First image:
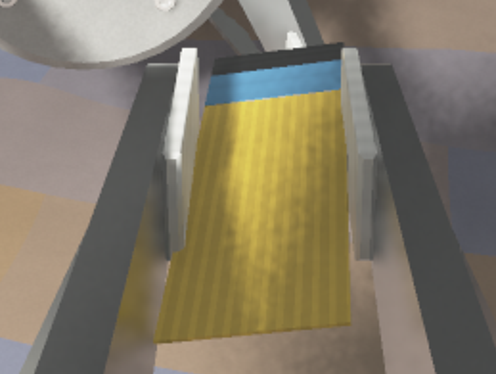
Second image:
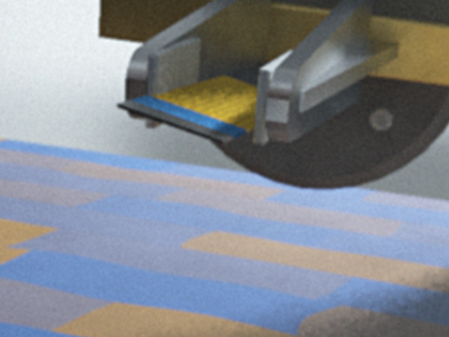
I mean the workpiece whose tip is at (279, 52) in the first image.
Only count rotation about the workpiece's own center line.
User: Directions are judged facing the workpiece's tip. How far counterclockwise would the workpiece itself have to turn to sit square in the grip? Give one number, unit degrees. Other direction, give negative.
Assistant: 10

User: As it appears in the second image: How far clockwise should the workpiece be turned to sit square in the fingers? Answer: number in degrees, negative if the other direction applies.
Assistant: -10

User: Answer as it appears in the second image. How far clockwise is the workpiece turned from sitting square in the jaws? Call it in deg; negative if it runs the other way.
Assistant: 10

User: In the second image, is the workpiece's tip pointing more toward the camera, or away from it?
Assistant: Toward

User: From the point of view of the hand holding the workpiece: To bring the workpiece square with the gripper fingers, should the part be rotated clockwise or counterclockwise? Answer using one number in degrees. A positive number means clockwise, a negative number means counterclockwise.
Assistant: 10
